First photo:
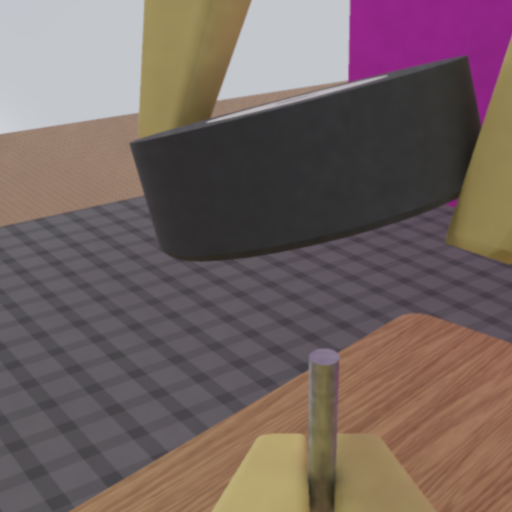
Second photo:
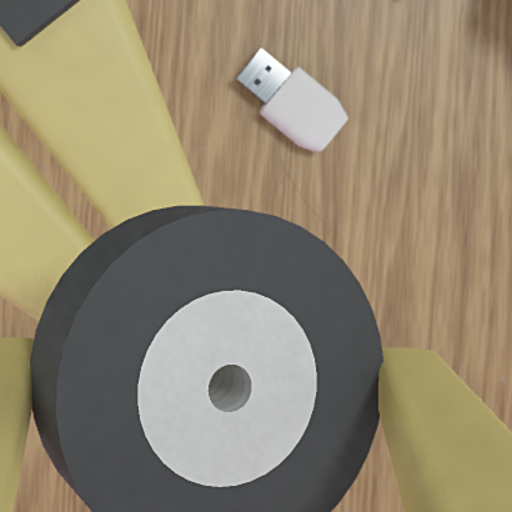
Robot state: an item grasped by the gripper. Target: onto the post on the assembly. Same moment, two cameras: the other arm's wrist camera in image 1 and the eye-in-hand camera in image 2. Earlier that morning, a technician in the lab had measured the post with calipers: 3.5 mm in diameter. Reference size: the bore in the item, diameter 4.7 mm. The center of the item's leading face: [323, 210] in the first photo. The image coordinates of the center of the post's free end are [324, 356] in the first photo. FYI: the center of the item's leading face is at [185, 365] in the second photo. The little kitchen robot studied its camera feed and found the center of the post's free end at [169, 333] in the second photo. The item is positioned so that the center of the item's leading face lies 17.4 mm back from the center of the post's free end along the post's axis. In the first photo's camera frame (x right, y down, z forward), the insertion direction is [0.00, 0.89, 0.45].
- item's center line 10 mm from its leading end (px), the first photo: [300, 118]
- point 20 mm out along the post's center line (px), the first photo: [328, 193]
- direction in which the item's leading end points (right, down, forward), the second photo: [-0.35, 0.01, 0.94]
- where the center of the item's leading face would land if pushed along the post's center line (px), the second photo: [180, 341]
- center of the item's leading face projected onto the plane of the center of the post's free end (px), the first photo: [320, 348]

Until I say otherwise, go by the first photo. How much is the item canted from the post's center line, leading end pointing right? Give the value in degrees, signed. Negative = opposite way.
15

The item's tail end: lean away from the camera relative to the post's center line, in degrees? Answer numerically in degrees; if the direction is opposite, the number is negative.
13

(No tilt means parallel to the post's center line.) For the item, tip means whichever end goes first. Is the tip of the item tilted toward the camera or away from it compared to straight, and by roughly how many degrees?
Toward the camera, 13°

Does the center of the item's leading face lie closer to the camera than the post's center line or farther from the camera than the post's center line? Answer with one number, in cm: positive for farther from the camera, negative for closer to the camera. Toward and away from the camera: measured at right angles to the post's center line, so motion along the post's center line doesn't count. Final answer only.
0.2

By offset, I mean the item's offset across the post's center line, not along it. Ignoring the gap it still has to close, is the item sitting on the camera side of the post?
No

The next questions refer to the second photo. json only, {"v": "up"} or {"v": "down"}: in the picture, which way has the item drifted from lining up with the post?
{"v": "down"}

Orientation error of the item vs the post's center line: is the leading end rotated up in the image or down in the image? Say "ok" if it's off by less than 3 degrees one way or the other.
ok
